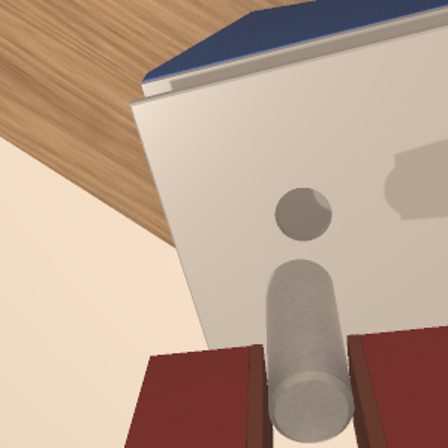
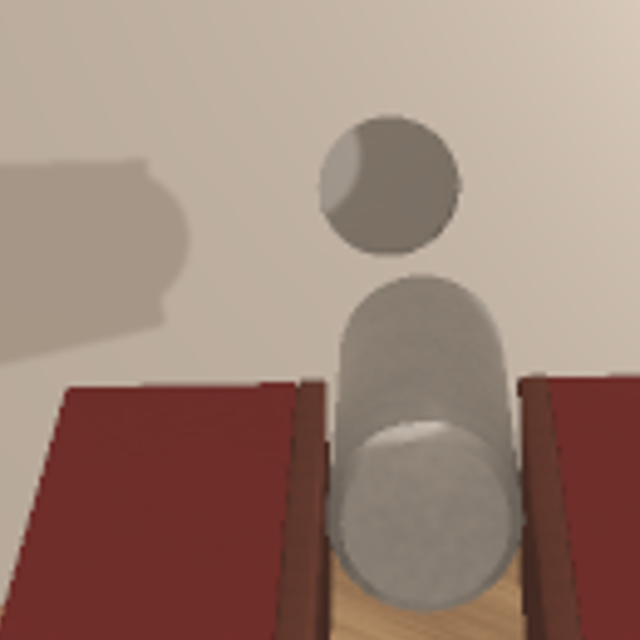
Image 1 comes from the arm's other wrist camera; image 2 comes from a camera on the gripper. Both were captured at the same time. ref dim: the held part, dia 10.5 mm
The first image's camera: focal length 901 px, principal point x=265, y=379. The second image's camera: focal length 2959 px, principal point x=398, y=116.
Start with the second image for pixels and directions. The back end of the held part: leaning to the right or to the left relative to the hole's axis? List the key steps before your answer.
Tip at x=421, y=352
30 mm back along its center line: x=424, y=496
If it were straight, that would be at x=459, y=490
The difference has a component of 34.9 px to the left
At about 18.28 px/mm, that's 34.9 / 18.28 = 1.9 mm
Its back end leans asin(1.9 / 30) = 4° that way, so its tip points to the right
Final answer: Left
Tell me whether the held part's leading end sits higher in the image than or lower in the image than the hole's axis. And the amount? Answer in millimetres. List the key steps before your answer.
Tip at x=421, y=352, hole at x=389, y=186
Gap along the axis ≈ 38.2 mm
Pushed straight in, it lands at x=387, y=228
Its miss has a component of 41.9 px toward the bottom of the picture
Scale that way ≈ 12.81 px/mm
Offset = 41.9 / 12.81 = 3.3 mm
Final answer: Lower, 3.3 mm
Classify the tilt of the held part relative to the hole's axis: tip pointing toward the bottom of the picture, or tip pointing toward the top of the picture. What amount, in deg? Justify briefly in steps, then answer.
Tip at x=421, y=352
30 mm back along its center line: x=424, y=496
If it were straight, that would be at x=459, y=490
The difference has a component of 6.1 px toward the bottom of the picture
At about 17.8 px/mm, that's 6.1 / 17.8 = 0.3 mm
Its back end leans asin(0.3 / 30) = 1° that way, so its tip points toward the top of the picture
Final answer: Up, 1°
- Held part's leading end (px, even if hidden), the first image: x=299, y=288
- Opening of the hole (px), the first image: x=303, y=214
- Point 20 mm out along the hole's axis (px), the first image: x=301, y=258
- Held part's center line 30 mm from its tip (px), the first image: x=309, y=392
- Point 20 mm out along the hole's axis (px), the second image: x=405, y=242
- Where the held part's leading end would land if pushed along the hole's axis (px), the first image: x=303, y=198
